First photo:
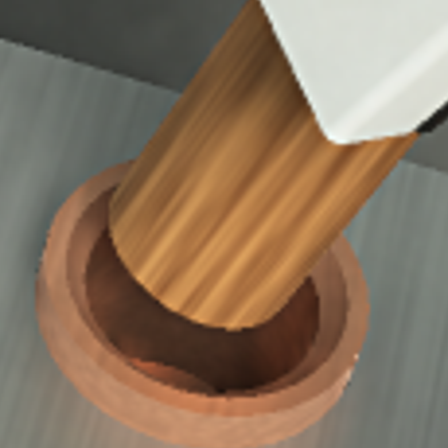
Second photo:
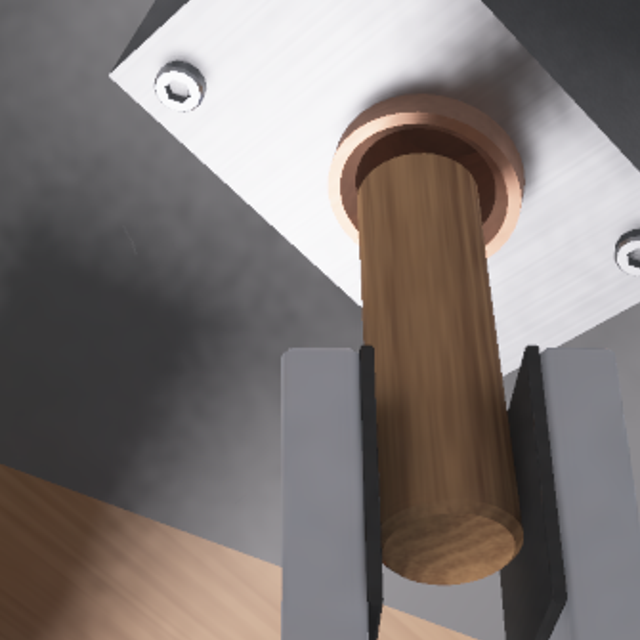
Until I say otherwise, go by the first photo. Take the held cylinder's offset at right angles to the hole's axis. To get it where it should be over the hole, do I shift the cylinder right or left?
right
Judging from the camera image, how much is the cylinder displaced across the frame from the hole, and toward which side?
1.2 mm toward the left
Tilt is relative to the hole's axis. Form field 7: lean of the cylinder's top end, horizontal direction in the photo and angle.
Right, 13°
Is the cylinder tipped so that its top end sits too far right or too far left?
right
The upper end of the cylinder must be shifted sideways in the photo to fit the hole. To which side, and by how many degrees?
Left, 13°
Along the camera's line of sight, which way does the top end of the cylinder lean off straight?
Away from the camera
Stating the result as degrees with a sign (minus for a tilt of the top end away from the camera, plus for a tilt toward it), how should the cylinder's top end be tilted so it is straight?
+5°
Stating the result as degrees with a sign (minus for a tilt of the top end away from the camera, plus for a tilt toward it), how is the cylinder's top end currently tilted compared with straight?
-5°
